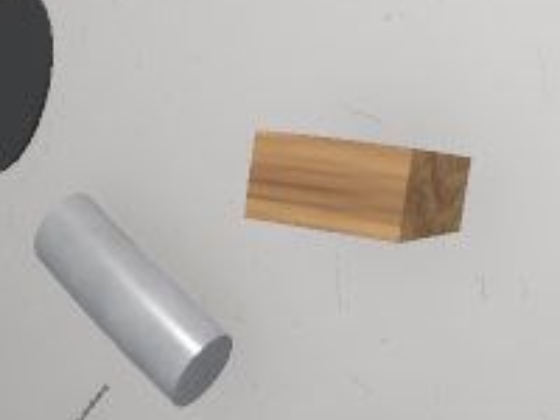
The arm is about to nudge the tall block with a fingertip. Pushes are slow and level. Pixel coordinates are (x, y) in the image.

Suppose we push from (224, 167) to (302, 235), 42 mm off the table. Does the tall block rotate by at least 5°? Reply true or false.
true
